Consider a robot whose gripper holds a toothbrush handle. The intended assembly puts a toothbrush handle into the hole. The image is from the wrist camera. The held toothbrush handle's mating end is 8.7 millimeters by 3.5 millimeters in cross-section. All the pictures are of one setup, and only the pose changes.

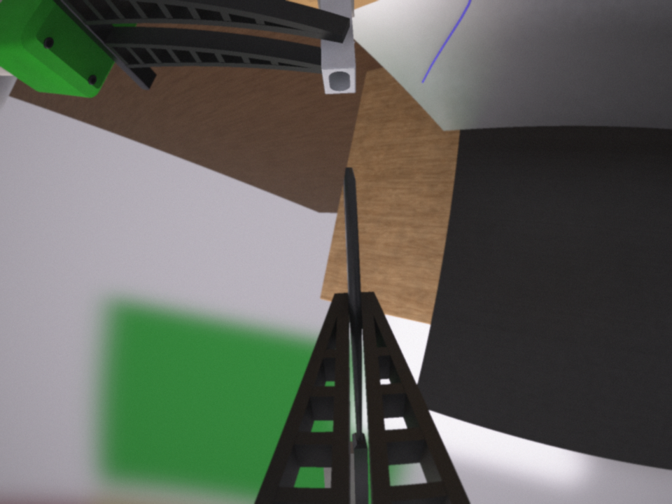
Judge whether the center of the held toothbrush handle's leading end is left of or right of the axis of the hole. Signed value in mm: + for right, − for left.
1.6

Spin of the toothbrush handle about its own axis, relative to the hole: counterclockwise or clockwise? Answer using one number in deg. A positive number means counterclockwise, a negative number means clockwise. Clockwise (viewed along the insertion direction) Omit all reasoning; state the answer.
-3

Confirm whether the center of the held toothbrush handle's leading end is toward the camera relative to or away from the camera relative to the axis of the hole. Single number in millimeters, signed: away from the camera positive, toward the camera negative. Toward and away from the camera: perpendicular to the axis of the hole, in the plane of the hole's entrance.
5.3

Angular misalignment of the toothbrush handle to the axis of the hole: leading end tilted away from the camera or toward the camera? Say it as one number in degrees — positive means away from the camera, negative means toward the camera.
-1

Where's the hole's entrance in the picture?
(339, 81)

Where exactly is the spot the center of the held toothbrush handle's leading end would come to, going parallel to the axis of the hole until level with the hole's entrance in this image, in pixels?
(344, 90)

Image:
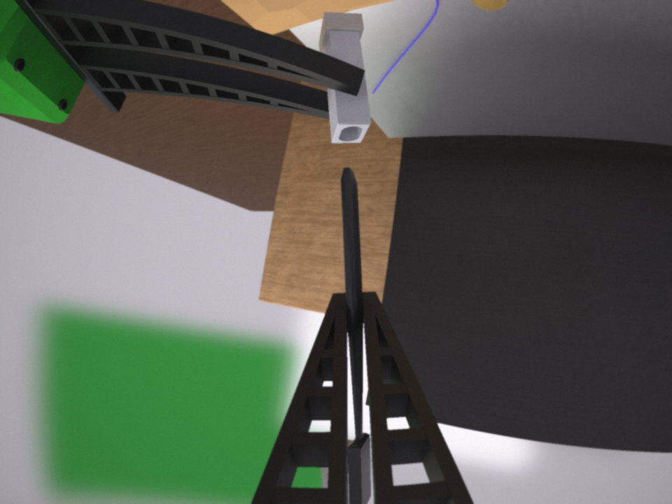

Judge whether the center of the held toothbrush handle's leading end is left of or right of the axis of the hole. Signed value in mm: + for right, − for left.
-1.6

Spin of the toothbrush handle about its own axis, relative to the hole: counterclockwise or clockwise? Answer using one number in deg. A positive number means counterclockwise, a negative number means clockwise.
27

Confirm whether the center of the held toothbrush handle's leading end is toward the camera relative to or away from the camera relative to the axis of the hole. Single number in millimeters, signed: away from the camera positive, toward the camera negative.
-2.2

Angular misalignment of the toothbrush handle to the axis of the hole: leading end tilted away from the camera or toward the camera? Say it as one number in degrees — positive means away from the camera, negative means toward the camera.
0

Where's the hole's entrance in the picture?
(350, 134)

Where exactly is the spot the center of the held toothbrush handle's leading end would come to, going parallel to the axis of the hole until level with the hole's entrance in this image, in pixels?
(344, 131)

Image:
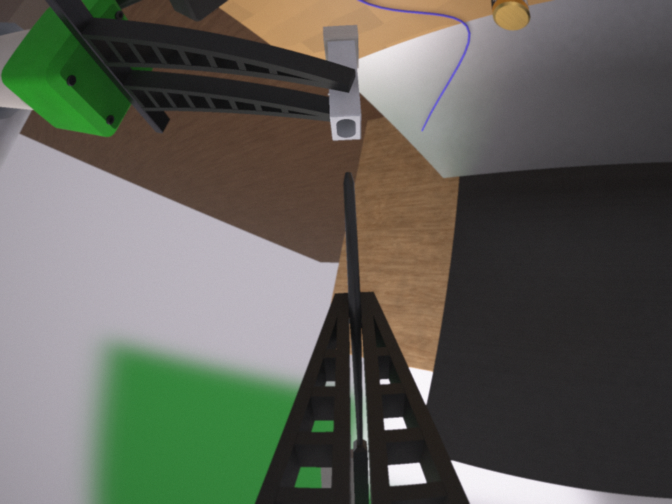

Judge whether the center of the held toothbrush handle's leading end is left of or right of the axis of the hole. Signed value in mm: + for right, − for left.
-0.1

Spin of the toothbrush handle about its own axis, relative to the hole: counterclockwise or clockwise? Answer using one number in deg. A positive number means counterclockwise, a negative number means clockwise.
0

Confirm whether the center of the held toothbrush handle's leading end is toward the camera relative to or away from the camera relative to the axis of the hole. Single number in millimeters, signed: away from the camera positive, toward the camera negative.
-0.6

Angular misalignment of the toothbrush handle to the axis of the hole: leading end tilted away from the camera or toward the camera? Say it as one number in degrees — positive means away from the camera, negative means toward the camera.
0

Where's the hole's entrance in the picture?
(346, 128)

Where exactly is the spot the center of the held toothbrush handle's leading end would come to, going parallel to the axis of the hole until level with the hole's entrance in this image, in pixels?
(345, 127)

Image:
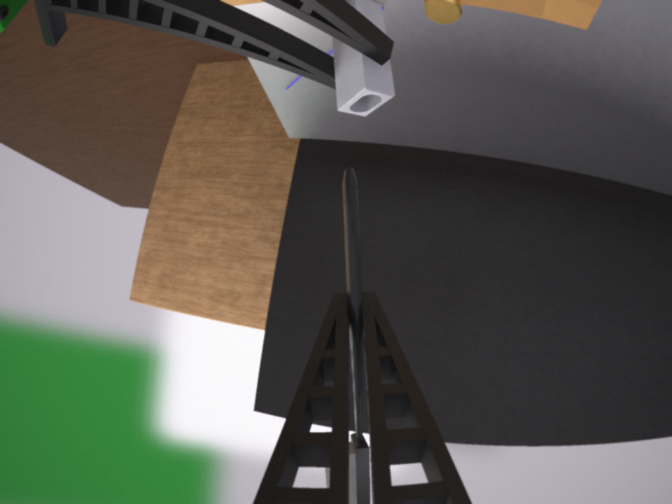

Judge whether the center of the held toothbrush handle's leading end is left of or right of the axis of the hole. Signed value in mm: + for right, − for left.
-6.5

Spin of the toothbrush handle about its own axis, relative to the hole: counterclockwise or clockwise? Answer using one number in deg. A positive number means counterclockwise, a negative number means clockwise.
22

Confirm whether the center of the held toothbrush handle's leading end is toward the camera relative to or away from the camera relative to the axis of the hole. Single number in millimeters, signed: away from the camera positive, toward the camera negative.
9.0

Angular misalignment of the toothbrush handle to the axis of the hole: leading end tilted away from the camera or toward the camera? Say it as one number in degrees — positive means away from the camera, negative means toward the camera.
1

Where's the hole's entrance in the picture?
(365, 103)

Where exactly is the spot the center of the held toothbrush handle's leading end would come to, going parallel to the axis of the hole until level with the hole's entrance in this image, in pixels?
(345, 118)

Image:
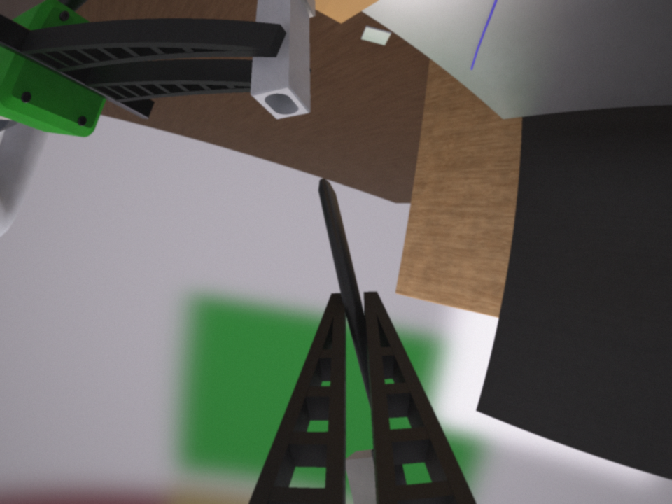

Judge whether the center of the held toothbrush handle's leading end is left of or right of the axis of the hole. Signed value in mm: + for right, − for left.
11.8

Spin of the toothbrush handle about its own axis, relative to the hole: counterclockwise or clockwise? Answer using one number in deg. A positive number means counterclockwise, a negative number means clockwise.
8

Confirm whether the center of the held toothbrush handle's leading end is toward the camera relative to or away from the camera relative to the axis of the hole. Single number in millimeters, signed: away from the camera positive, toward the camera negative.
30.3

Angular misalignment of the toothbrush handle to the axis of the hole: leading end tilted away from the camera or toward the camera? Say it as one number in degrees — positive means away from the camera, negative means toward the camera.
14

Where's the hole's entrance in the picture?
(281, 104)

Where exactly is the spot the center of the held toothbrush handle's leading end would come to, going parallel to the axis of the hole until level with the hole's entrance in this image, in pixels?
(323, 146)

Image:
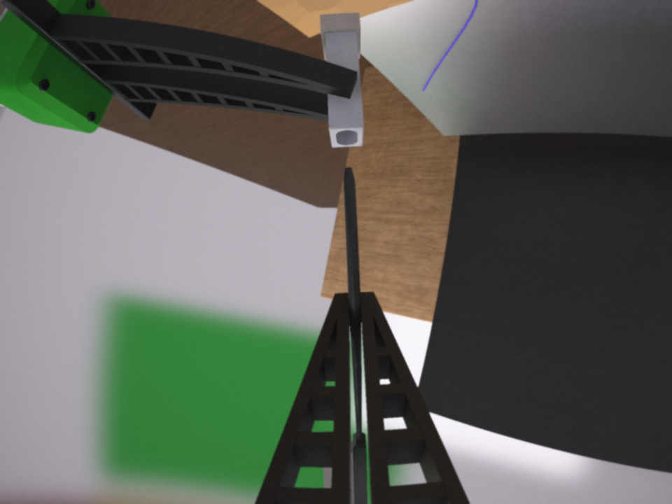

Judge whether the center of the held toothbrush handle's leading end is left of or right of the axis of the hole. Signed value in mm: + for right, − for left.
0.0

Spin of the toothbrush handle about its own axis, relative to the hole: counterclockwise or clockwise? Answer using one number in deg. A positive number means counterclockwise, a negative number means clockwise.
0

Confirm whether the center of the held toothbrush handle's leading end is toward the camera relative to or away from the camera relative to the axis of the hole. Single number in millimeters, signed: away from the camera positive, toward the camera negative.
0.0

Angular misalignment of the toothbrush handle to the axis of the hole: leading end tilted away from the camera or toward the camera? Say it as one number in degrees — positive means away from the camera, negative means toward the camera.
0

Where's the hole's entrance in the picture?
(346, 138)

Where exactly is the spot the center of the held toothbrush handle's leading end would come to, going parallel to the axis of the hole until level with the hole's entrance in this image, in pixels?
(346, 138)

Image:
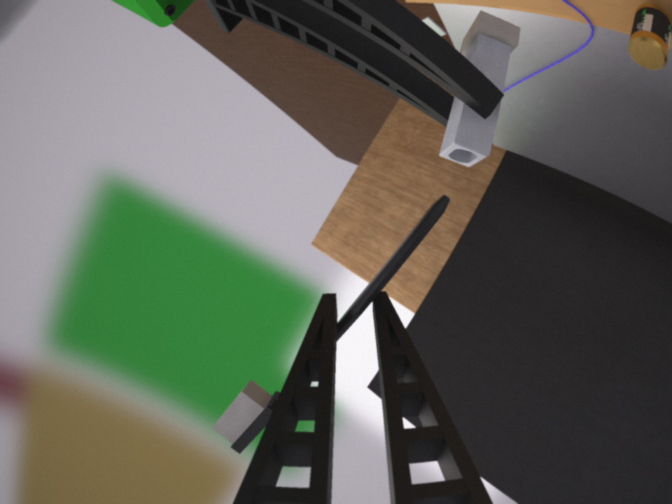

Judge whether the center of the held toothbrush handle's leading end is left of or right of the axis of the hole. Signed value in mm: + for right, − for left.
-1.3

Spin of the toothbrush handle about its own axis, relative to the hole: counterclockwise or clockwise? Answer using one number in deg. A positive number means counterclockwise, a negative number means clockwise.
3

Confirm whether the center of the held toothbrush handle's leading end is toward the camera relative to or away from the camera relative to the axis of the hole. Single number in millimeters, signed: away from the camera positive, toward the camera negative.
3.1

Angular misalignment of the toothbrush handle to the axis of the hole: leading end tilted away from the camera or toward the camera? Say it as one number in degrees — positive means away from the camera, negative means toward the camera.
-2

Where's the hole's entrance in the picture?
(462, 156)

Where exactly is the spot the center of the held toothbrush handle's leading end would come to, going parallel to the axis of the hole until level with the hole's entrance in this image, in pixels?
(457, 158)

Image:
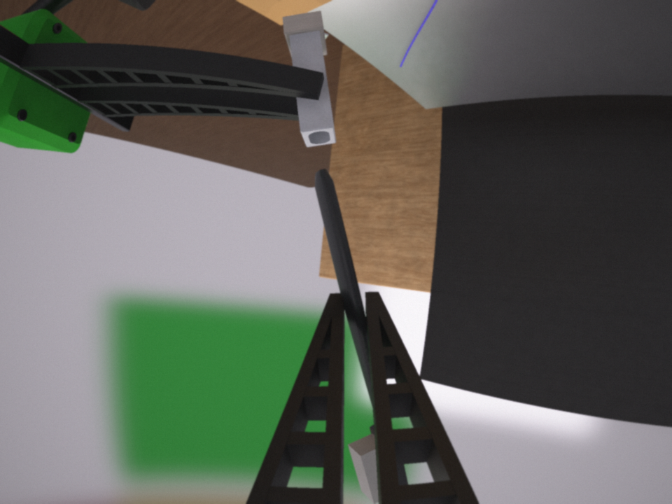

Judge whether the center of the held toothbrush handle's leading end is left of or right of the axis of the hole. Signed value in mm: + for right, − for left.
-1.0

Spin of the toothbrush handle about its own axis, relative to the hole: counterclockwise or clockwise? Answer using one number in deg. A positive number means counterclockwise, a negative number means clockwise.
-26

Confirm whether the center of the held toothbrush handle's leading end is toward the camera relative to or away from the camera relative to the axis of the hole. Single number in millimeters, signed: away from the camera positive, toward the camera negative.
-8.5

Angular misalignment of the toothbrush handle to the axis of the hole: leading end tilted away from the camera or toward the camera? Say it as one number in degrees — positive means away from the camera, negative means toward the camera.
-4

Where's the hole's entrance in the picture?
(319, 137)

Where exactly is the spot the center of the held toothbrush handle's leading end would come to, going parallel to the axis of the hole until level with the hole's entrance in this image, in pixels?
(315, 128)
